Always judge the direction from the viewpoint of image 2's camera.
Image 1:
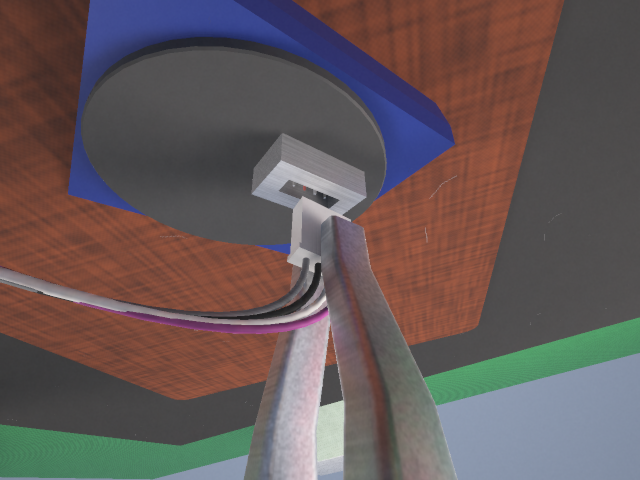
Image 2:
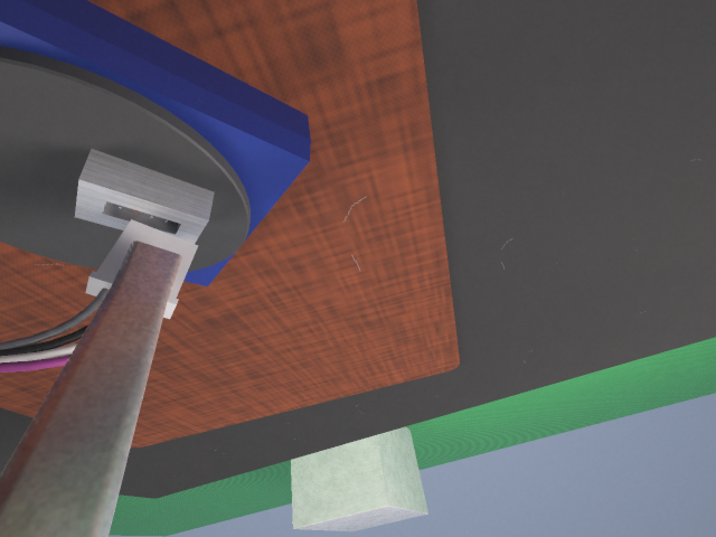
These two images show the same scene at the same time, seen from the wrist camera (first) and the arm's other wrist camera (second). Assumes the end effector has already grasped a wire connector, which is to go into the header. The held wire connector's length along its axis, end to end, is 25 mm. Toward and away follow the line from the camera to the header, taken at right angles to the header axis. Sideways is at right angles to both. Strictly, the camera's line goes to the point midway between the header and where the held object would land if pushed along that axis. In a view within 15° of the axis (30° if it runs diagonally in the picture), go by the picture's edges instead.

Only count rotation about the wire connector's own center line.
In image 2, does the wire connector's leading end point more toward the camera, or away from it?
away
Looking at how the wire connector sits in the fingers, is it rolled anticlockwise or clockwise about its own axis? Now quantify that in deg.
0°
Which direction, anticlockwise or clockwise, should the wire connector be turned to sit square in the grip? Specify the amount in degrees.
0°
